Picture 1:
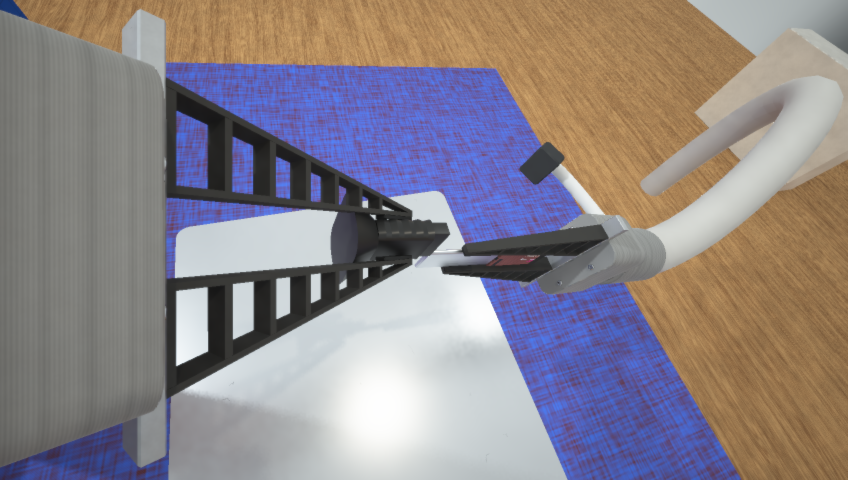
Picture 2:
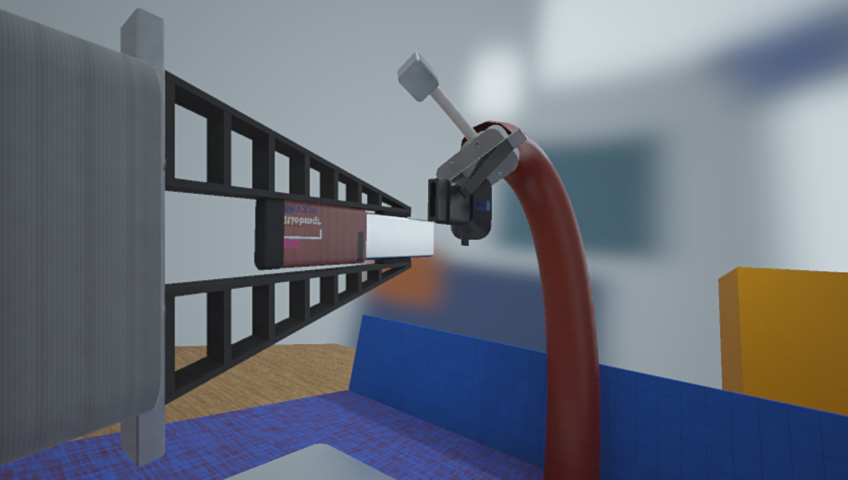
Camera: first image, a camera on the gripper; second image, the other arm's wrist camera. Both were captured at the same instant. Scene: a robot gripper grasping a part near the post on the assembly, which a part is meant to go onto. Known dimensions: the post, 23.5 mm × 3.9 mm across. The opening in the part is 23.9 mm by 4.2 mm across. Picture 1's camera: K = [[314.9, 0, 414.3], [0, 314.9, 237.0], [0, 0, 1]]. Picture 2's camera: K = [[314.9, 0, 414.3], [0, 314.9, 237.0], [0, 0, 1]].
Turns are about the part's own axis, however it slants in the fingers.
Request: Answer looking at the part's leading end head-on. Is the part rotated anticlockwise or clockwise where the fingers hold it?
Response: clockwise
